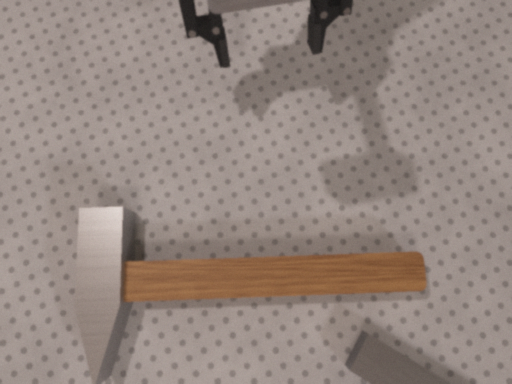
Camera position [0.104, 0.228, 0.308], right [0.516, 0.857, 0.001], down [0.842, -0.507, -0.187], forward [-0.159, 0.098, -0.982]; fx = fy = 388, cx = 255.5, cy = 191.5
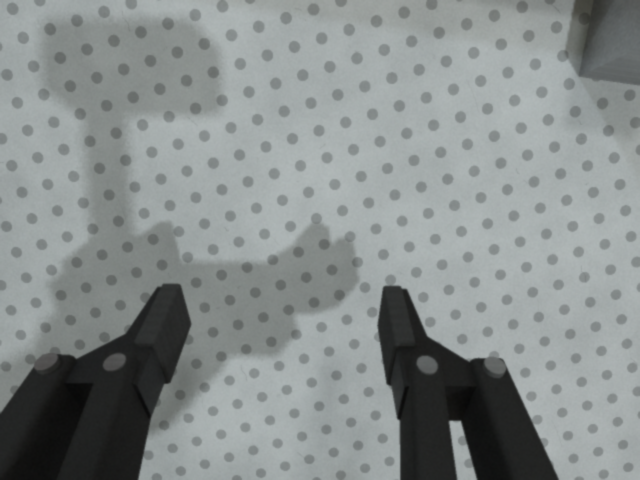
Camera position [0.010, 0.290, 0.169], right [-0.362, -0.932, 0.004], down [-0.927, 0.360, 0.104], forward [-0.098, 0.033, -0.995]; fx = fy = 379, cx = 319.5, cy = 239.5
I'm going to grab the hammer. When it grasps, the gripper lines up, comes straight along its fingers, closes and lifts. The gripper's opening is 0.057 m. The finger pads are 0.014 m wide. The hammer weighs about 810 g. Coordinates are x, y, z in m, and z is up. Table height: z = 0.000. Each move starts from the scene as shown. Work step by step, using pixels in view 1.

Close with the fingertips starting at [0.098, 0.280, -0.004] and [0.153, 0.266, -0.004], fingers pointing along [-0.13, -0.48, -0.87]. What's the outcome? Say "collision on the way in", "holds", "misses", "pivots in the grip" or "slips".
Open fingertips: [307, 225] and [329, 295]
Their height above the table: -0.004 m
Way in: a finger hits the hammer at [371, 292].
Answer: collision on the way in

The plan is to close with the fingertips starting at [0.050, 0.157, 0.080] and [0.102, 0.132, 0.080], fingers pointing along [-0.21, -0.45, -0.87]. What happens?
Open fingertips: [103, 250] and [106, 353]
Their height above the table: 0.080 m
Way in: clear.
Between the pads: nothing. They close 0.052 m short of it.
Answer: The fingers miss it, and close on air.
